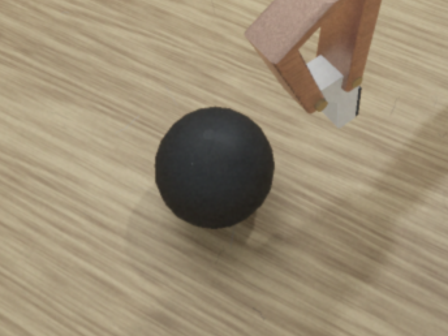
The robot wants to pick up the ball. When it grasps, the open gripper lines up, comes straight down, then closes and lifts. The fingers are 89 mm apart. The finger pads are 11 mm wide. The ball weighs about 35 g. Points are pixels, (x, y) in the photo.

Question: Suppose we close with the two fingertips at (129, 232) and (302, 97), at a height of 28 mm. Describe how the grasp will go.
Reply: It's held firmly, and lifts cleanly.
